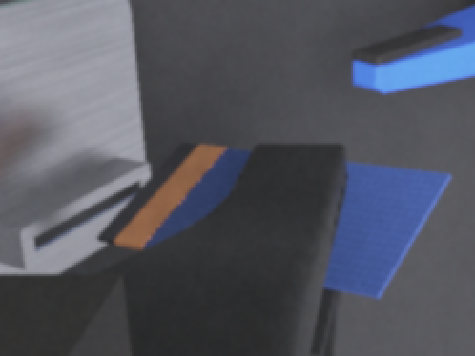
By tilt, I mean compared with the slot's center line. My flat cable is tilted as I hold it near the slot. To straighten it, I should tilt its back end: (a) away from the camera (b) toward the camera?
a
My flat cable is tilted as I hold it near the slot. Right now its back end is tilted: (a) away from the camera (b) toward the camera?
b
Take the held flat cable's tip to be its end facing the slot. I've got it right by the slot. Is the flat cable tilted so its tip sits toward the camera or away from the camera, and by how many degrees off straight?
Tip away from the camera, 9°
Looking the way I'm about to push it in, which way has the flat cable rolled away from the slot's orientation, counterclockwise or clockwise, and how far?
Counterclockwise, 23°.
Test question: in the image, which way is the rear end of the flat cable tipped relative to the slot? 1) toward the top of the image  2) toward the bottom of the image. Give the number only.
1
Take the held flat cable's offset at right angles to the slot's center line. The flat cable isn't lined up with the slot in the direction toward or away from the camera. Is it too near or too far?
Too far
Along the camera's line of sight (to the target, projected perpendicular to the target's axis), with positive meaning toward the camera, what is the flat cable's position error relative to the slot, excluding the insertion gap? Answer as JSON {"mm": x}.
{"mm": -3.1}
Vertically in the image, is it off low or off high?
High
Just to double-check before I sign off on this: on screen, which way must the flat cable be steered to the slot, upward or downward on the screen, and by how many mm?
Downward, 5.3 mm
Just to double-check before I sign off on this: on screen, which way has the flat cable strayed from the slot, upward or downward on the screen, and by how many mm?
Upward, 5.3 mm
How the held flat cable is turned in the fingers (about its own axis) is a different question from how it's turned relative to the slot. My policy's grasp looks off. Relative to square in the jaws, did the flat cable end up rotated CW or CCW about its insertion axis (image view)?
CCW
